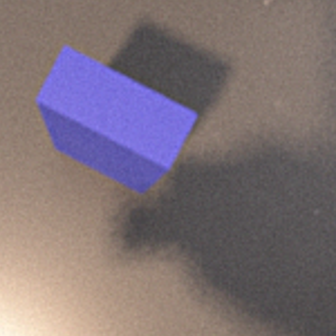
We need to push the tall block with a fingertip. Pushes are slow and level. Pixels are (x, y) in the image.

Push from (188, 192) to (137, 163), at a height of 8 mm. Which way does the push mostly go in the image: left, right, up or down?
left

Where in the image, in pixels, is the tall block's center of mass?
(111, 135)

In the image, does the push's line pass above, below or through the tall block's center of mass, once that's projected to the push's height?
Through it

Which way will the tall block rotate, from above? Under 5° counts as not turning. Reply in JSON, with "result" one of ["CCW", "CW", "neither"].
{"result": "neither"}
